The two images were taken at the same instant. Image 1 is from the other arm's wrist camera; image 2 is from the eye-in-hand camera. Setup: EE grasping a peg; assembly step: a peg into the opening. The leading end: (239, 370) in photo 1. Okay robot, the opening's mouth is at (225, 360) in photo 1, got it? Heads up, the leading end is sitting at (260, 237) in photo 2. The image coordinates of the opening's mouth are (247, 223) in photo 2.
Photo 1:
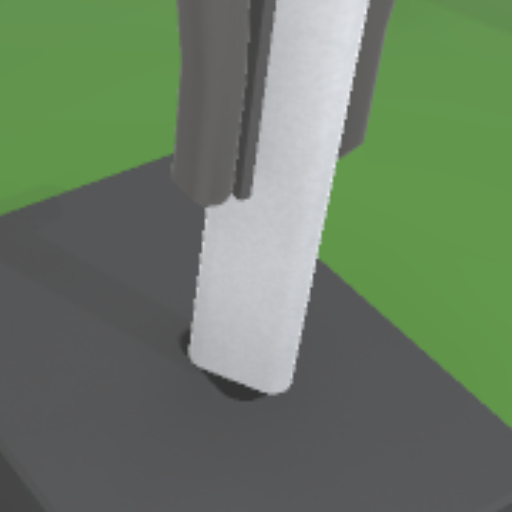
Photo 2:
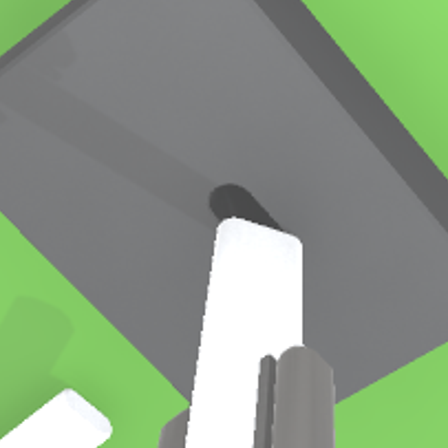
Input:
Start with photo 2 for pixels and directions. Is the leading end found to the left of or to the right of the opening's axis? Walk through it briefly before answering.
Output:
Leading end at (260, 237), opening at (247, 223)
Gap along the axis ≈ 0.5 mm
Pushed straight in, it lands at (260, 235)
Its miss has a component of 14.3 px to the right
Scale that way ≈ 5.83 px/mm
Offset = 14.3 / 5.83 = 2.5 mm
Answer: right

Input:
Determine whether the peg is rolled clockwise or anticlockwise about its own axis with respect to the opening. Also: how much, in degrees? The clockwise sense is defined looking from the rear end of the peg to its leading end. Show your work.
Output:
Across its leading end, its midline runs from (223, 225) to (296, 249)
Matched to the opening, that would run from (235, 211) to (284, 262)
So it's rolled about 31° anticlockwise
Answer: anticlockwise, 31°

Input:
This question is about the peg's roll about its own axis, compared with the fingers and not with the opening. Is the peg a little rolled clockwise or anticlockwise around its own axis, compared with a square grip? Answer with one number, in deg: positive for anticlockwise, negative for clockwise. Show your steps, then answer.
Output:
Across its leading end, its midline runs from (223, 225) to (296, 249)
Square in the fingers, that would run from (235, 211) to (284, 262)
So it's rolled about 31° anticlockwise
Answer: 31

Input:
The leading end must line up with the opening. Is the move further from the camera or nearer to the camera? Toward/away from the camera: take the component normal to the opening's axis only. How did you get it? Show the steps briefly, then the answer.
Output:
Photo 2: leading end at (260, 237), opening at (247, 223)
Photo 1: leading end at (239, 370), opening at (225, 360)
Let g be the gap along the axis, d the offset away from photo 2's camera, and s the offset to the right in photo 2
s ≈ 2.5 mm
In photo 2 it looks 1.9 mm out along the axis: 0.57 g + 0.82 d - 0.01 s = 1.9
In photo 1 it looks -1.3 mm out along the axis: 0.72 g - 0.68 d - 0.11 s = -1.3
Solving: g = 0.5 mm, d = 2.0 mm
Answer: nearer

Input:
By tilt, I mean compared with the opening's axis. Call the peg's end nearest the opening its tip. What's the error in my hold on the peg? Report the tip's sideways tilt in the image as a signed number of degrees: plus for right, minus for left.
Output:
-3°

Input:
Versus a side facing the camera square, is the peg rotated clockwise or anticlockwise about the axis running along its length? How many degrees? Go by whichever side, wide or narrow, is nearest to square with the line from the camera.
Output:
clockwise, 16°
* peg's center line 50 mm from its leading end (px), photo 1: (289, 63)
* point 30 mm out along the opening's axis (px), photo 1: (238, 187)
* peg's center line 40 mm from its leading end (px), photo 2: (246, 430)
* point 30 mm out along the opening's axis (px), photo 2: (224, 349)
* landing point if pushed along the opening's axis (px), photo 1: (239, 373)

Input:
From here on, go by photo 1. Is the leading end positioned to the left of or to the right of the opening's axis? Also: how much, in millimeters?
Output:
right, 2.1 mm

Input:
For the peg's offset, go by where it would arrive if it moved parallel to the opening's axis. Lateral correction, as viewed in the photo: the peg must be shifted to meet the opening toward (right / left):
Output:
Left
